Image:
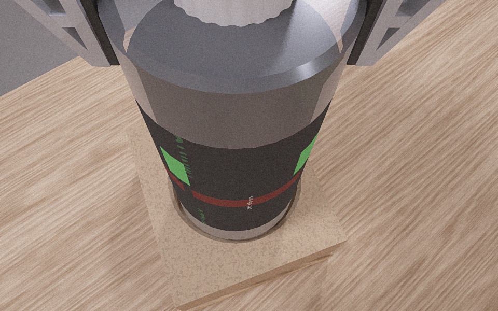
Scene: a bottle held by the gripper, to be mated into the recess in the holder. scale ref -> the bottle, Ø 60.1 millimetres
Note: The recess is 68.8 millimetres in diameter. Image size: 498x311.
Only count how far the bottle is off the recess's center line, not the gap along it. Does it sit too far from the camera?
No.
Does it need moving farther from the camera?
Yes.
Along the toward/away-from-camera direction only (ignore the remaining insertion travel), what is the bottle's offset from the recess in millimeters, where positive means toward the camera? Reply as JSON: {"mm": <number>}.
{"mm": 6.1}
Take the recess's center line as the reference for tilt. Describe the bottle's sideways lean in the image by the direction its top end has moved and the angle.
Left, 2°
